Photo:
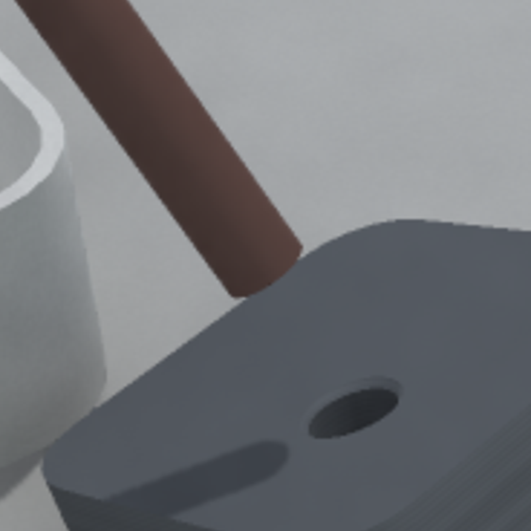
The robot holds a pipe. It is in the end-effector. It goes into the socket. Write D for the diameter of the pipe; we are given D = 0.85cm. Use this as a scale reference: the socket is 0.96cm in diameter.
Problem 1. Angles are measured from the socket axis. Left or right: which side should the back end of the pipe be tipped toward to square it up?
Right

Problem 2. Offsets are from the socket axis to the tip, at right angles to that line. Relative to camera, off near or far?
Near

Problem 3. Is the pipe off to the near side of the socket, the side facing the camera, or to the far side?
near

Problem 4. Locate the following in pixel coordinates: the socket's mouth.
[350, 407]

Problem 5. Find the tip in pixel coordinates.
[265, 269]

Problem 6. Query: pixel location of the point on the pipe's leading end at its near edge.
[271, 284]

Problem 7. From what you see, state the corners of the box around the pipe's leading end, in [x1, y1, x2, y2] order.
[228, 241, 302, 298]

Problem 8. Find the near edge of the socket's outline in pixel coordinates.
[358, 426]

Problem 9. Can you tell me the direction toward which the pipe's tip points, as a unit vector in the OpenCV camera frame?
[0.55, 0.77, 0.33]

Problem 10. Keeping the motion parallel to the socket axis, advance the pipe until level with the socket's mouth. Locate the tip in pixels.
[332, 434]

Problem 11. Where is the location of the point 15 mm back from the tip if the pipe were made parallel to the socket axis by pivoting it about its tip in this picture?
[209, 132]

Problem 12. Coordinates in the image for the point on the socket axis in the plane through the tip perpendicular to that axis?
[284, 244]

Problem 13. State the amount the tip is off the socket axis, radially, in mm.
4.9
